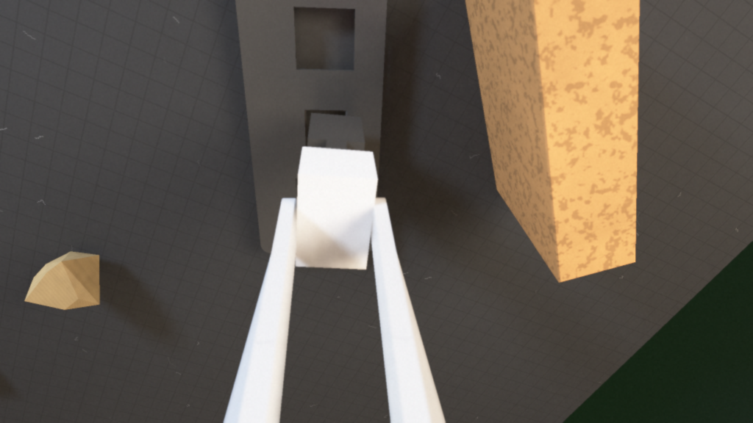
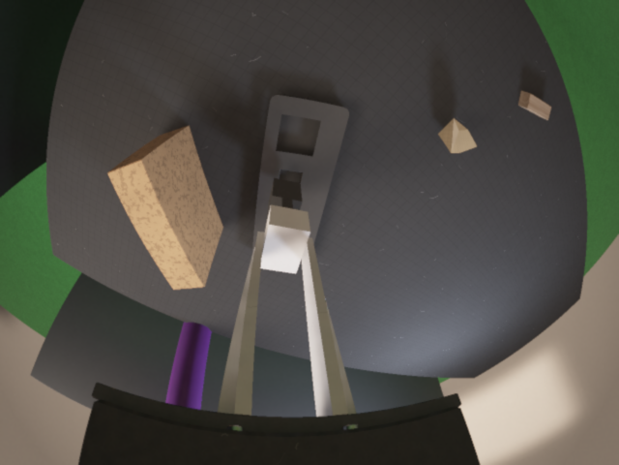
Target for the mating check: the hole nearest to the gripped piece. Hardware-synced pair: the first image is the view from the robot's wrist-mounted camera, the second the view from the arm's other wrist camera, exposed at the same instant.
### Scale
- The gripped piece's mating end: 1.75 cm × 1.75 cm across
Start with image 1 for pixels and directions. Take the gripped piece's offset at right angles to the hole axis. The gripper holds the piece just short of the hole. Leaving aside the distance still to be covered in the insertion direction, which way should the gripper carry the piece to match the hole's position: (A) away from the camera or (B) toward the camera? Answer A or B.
A
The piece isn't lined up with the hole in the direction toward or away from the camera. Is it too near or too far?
Too near
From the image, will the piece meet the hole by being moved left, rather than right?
Yes
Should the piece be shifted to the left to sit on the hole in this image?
Yes
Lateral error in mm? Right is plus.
4 mm
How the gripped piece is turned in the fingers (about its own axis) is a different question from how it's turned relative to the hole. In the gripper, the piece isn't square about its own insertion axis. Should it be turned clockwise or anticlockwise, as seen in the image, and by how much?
anticlockwise, 4.1°
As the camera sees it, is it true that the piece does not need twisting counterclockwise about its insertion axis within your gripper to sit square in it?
No
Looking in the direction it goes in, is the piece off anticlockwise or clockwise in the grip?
clockwise
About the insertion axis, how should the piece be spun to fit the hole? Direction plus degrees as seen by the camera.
CCW 4.1°
